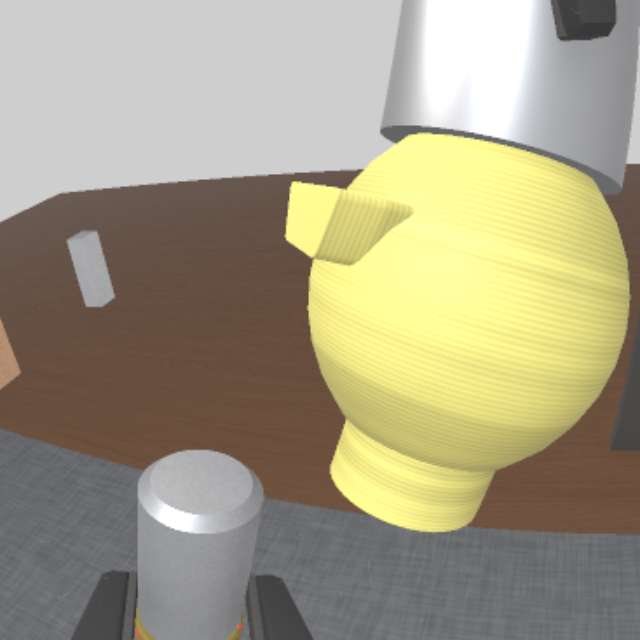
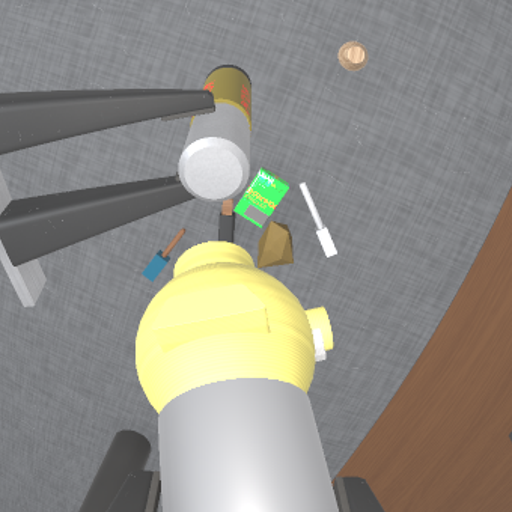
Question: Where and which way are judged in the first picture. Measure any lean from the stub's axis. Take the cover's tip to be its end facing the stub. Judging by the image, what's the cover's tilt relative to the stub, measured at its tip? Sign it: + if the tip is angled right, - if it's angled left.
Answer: -5.5°
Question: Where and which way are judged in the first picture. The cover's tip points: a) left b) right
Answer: a
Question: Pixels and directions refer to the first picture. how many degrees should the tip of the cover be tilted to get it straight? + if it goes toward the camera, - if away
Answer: -9.7°
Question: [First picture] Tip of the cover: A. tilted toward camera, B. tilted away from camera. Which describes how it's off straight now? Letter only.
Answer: A
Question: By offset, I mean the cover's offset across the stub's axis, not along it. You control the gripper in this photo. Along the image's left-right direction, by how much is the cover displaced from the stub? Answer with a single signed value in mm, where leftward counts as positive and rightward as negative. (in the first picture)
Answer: -32 mm
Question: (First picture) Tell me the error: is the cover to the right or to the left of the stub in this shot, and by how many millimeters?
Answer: To the right, 32 millimeters
